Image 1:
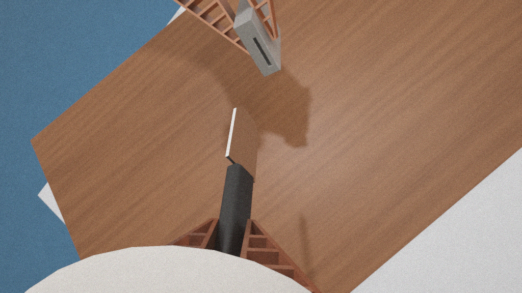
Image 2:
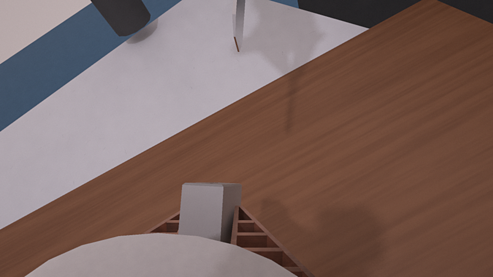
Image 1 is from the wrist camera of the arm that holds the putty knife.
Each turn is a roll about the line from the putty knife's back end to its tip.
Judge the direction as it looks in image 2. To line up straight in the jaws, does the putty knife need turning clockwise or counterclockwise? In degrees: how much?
counterclockwise, 30 degrees
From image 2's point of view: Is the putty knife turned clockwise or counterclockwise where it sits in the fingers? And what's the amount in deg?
clockwise, 30 degrees
